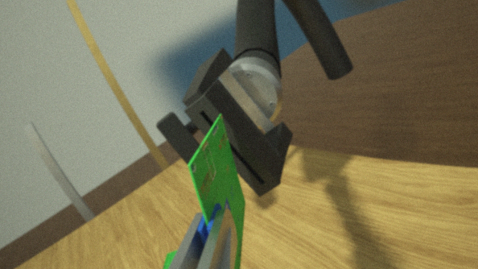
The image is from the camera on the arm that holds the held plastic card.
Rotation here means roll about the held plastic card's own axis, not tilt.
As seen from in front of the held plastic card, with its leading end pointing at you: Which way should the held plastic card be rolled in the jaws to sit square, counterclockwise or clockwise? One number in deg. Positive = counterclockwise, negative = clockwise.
0
